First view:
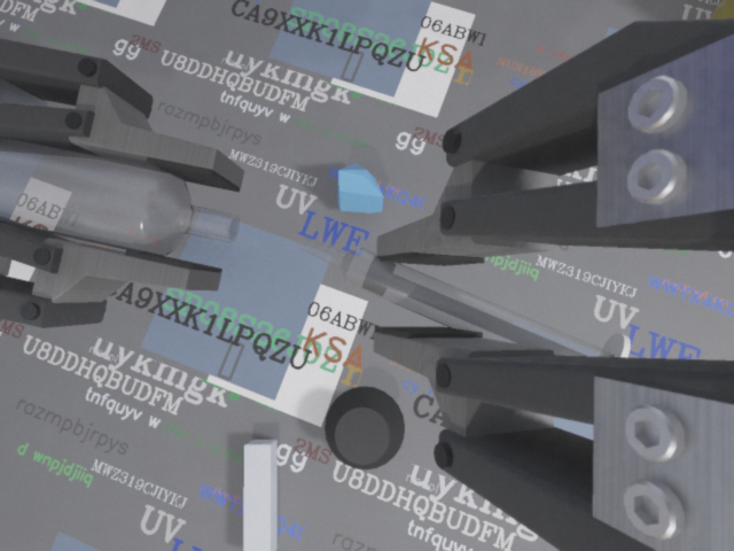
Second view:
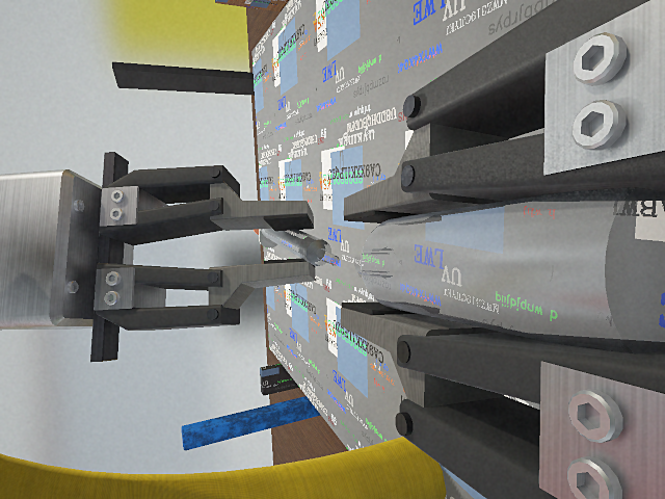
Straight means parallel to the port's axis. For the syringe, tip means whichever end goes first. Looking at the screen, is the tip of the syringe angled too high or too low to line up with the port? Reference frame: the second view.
Too low

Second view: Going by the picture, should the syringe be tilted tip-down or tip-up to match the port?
tip-up

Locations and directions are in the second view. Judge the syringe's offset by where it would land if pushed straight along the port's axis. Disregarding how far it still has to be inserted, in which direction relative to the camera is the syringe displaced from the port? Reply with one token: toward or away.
toward
